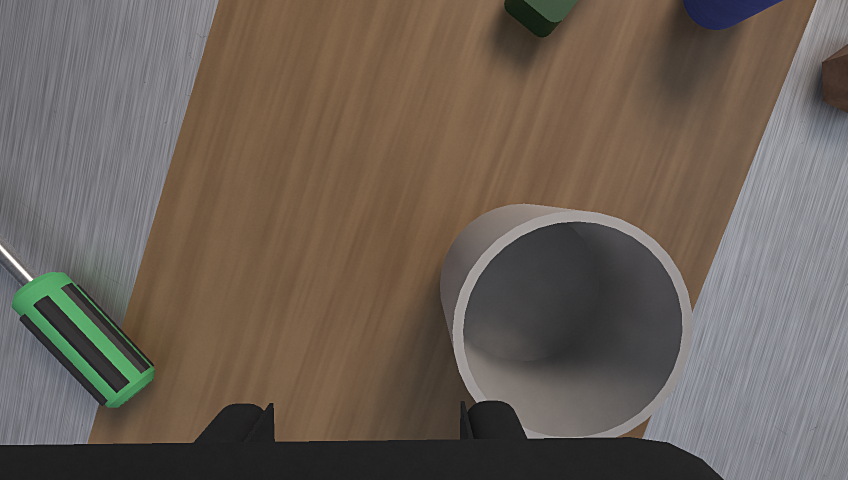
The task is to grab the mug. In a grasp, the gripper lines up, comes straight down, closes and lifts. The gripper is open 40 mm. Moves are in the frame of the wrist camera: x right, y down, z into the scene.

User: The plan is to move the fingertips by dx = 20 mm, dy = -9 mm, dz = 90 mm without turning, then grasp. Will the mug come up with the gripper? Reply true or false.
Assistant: true

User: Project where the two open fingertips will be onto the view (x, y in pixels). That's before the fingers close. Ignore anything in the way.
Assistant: (393, 318) and (496, 318)
